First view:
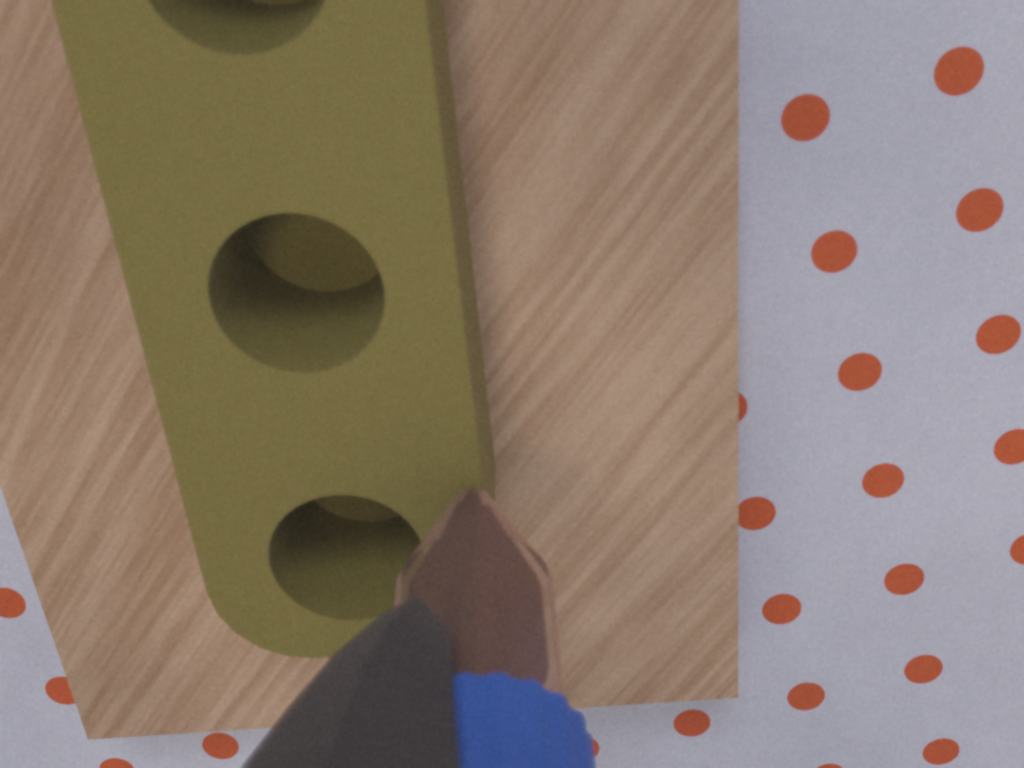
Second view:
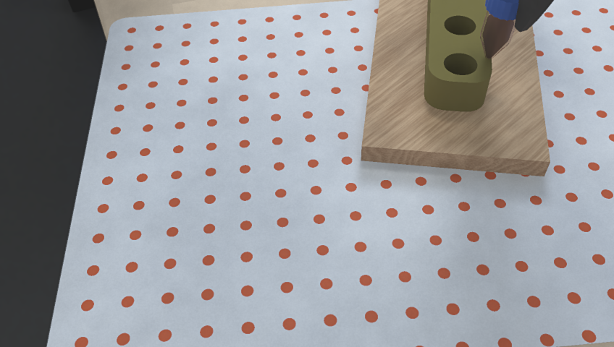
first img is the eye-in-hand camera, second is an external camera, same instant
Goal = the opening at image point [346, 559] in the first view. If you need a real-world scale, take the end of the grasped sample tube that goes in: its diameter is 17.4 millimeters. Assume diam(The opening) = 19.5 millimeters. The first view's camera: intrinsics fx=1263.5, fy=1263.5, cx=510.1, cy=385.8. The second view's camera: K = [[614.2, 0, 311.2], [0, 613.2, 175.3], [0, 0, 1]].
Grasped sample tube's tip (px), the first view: x=472, y=501
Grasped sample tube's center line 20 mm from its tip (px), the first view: x=475, y=619
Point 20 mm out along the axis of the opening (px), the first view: x=326, y=670
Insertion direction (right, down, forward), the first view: [0.00, -0.49, 0.87]
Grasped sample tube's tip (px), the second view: x=488, y=56
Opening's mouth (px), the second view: x=460, y=63
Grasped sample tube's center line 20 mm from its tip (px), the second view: x=497, y=31
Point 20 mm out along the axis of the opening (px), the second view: x=466, y=36
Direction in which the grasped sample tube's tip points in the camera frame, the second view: [0.00, 0.56, 0.83]
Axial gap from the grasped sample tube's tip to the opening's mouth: 0.3 mm
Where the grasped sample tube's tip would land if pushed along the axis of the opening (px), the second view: x=488, y=57
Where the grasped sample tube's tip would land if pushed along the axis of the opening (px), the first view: x=472, y=500
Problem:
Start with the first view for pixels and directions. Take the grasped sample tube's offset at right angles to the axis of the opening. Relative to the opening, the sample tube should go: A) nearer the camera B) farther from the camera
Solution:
B
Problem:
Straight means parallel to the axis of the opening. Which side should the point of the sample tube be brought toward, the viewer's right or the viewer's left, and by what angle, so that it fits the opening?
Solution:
The viewer's right, 3°
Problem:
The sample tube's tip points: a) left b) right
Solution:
a
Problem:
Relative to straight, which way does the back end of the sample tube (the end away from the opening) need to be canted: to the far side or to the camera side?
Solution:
Camera side
